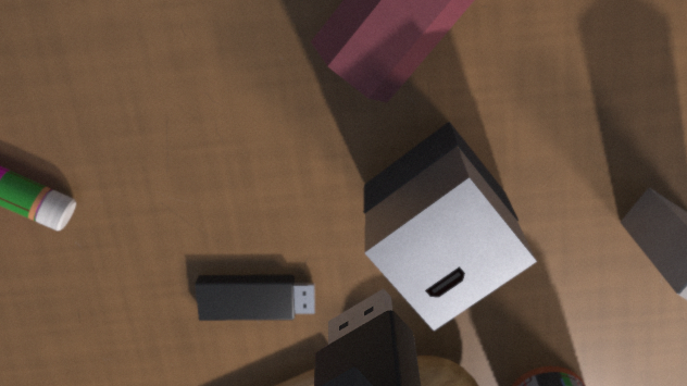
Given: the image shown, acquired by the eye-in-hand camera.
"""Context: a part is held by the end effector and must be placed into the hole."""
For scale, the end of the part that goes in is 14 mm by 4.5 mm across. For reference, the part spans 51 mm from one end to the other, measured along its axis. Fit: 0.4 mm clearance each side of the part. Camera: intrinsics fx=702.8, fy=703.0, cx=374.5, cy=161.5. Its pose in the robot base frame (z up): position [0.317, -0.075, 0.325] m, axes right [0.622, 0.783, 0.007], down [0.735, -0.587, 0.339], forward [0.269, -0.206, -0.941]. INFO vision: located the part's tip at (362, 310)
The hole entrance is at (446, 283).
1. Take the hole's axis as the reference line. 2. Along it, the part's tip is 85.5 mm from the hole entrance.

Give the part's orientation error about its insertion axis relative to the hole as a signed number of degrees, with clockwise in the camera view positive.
3°
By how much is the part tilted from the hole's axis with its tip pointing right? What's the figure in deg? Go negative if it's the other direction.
-2
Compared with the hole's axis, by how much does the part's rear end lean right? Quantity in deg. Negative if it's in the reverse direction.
2
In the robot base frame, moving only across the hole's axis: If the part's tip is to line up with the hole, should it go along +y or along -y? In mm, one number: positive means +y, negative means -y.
-4.7
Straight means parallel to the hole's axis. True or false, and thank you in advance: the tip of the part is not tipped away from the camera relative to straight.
True
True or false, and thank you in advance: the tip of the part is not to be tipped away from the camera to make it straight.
False
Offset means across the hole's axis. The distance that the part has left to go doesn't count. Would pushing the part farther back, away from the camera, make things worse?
No
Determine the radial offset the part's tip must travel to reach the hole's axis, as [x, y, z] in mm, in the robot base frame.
[50.4, -4.7, 0.0]
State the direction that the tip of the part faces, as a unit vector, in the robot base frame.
[-0.16, 0.07, -0.98]
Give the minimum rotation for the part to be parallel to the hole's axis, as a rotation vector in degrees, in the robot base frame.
[-4, -9, 0]
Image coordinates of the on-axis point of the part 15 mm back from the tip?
(365, 364)
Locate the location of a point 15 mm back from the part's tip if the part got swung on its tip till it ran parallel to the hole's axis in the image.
(361, 354)
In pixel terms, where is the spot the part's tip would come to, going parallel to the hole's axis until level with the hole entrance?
(364, 167)
